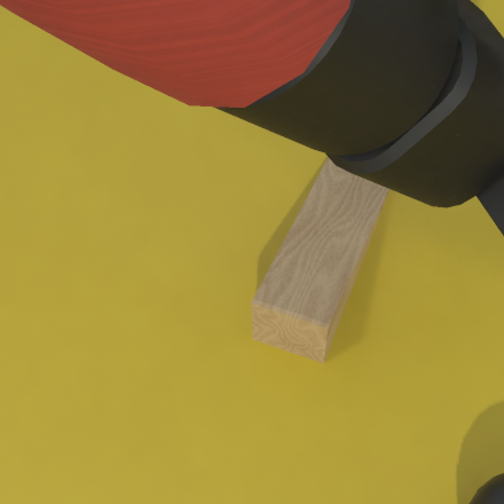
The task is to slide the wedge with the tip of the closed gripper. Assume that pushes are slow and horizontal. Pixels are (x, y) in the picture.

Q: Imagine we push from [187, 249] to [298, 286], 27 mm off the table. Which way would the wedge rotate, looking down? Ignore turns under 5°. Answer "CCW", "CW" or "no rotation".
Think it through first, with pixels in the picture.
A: In the picture, it goes mostly right.
The center of mass is at [317, 268]. Projected to the push's height, it's at [318, 252].
The push's line passes below the center of mass.
Pushing right, below the center of mass, turns it counterclockwise.
Answer: CCW
